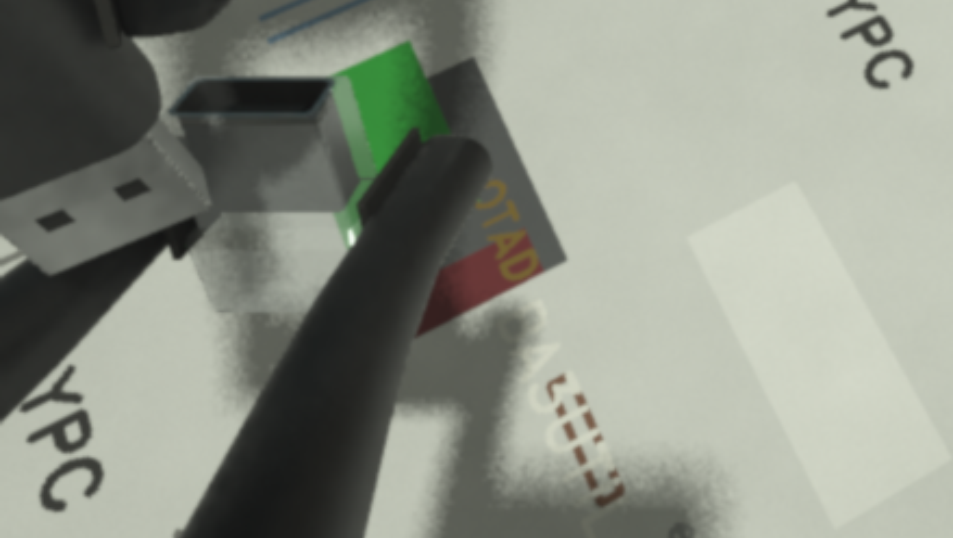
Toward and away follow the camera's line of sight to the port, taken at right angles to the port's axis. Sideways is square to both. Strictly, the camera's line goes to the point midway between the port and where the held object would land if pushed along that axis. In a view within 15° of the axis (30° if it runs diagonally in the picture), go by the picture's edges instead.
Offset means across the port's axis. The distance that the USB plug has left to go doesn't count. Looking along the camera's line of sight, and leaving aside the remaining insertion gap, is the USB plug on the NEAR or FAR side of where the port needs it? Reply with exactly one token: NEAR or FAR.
NEAR
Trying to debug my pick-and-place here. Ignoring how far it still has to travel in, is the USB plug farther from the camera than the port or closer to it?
Closer
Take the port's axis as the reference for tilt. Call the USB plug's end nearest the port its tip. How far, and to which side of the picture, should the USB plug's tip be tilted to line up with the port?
11.3° to the left
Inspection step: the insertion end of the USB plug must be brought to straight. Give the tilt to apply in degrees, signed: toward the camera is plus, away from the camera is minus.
15.2°
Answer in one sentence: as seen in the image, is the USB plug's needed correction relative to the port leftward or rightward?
Its needed correction is rightward.
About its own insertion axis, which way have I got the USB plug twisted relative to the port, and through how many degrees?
Counterclockwise, through 29.8 degrees.
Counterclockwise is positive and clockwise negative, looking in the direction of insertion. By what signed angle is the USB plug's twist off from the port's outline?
+29.8°
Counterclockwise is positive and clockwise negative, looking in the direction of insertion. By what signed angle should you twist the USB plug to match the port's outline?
-29.8°
